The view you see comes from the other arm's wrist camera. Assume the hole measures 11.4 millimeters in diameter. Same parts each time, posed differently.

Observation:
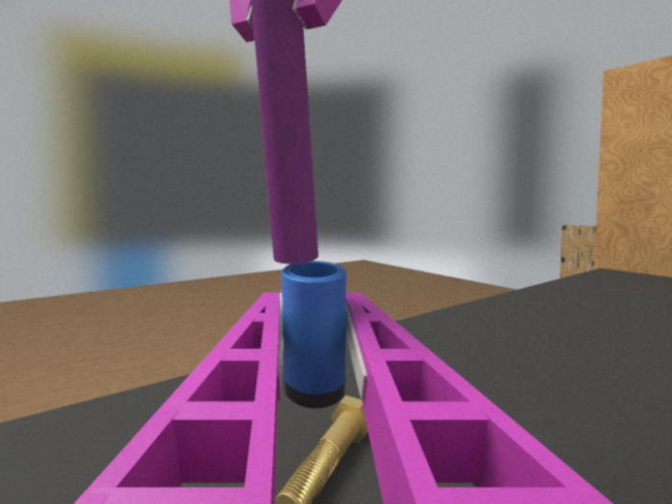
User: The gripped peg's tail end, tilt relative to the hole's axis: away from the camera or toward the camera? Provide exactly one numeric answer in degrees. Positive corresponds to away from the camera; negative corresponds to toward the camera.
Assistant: 1

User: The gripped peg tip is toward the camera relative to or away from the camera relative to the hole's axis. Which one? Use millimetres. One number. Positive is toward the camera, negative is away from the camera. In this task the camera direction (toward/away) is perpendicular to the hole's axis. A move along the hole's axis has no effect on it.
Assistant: -2
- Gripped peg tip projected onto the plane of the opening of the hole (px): (296, 266)

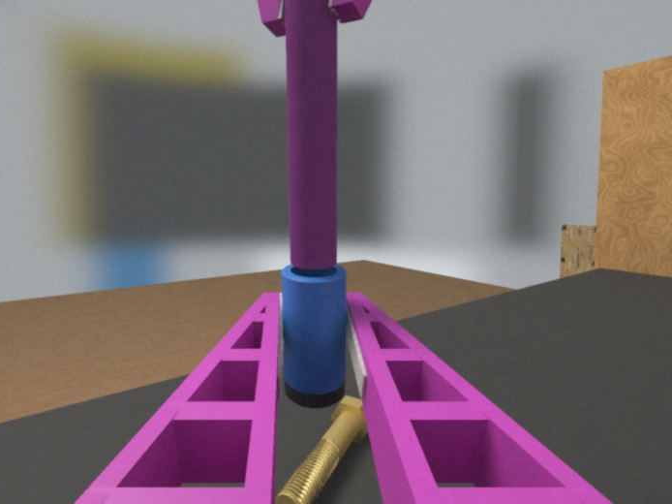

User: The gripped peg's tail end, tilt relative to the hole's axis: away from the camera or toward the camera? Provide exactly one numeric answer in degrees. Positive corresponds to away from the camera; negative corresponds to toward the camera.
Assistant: 0

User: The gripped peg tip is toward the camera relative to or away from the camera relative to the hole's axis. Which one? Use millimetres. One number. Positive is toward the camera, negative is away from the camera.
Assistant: 0
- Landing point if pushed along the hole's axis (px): (313, 269)

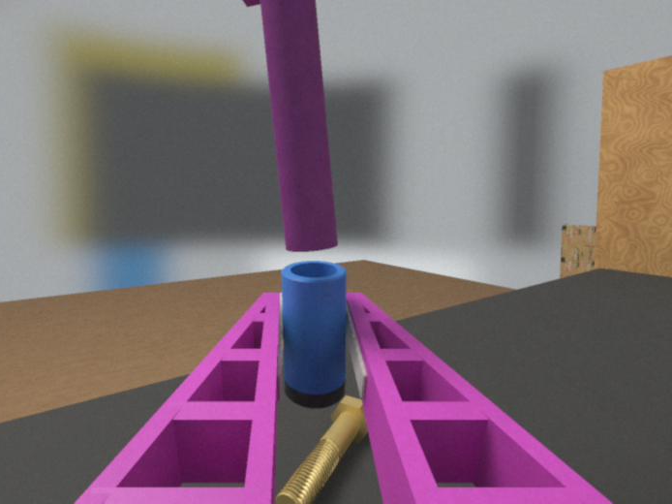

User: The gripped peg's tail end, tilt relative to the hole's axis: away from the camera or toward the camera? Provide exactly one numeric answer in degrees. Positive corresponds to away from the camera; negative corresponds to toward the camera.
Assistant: 5

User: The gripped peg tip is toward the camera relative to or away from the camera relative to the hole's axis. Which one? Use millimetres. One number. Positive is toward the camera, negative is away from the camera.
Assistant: 9
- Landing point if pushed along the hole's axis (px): (312, 282)

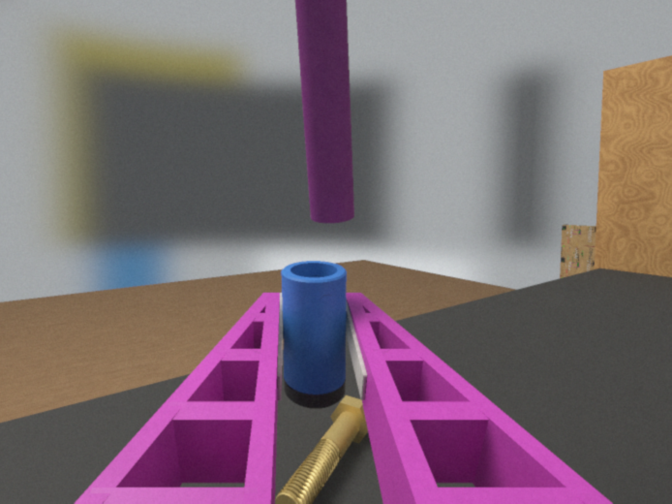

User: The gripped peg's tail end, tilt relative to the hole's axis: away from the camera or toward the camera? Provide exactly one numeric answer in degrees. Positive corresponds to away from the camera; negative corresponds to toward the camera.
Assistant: -7

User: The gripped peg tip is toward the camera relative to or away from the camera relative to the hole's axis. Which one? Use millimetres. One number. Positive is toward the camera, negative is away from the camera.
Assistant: -8
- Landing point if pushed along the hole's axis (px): (332, 260)

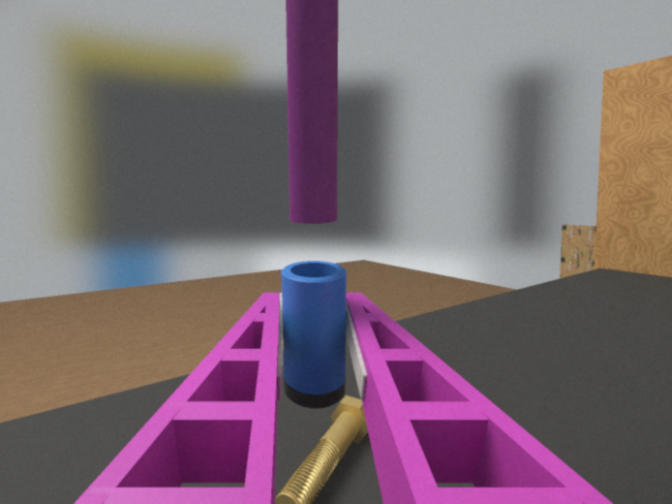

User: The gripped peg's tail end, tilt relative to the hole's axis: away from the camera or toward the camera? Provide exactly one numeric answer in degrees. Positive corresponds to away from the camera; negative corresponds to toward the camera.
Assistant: 0

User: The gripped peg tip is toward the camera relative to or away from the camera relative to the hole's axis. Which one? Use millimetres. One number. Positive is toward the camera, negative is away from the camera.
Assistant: 0
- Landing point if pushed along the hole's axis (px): (313, 269)

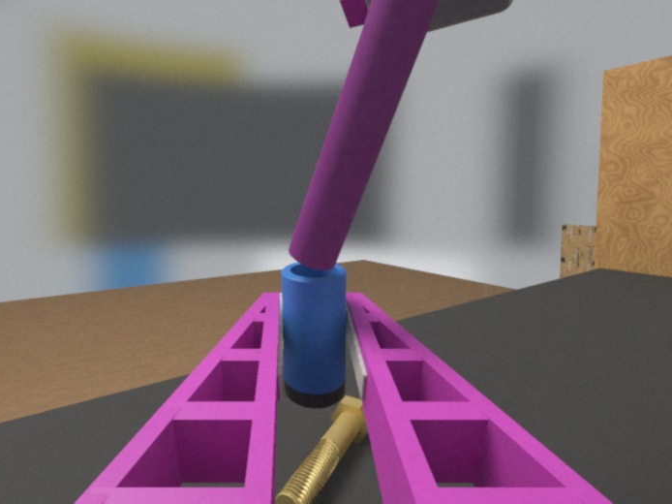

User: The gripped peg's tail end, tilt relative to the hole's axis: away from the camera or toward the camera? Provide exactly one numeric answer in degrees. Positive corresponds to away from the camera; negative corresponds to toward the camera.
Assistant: -10

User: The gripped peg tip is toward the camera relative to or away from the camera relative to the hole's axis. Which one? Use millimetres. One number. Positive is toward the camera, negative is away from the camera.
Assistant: 5
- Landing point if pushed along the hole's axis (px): (312, 276)

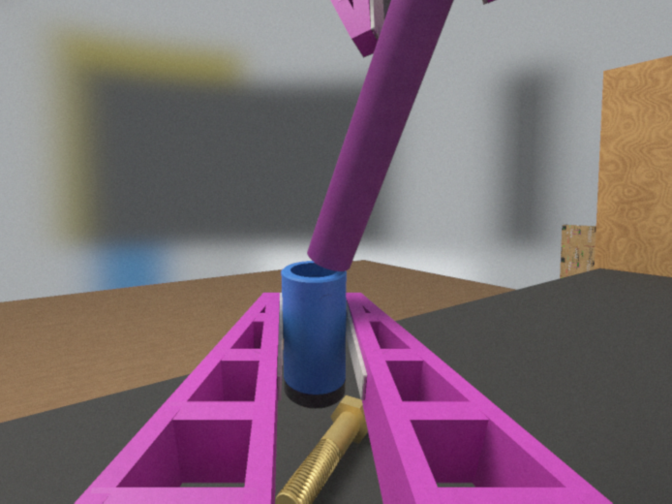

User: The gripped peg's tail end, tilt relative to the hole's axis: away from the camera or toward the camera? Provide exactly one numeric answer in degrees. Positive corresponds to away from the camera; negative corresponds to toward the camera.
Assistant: -9

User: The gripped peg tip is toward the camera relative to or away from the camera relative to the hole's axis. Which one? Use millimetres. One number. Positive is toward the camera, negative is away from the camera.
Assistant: -2
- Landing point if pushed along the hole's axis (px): (328, 266)

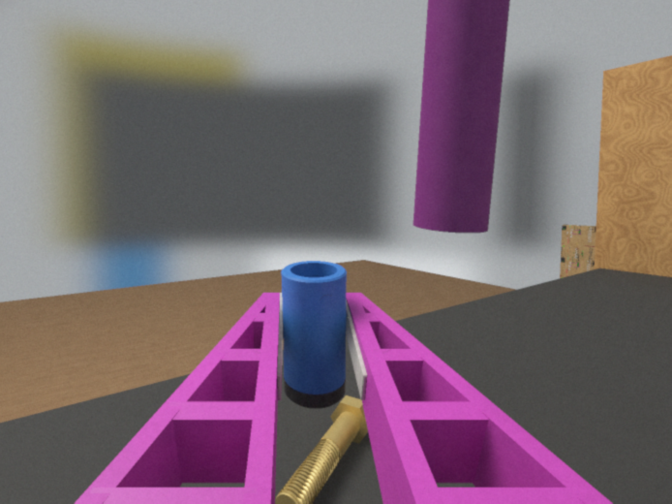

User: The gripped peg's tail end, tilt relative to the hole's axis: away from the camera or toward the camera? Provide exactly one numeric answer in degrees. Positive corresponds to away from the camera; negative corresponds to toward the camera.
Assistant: 3

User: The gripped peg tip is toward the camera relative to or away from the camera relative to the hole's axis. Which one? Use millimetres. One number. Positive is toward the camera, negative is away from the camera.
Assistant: 22
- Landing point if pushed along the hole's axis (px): (443, 317)
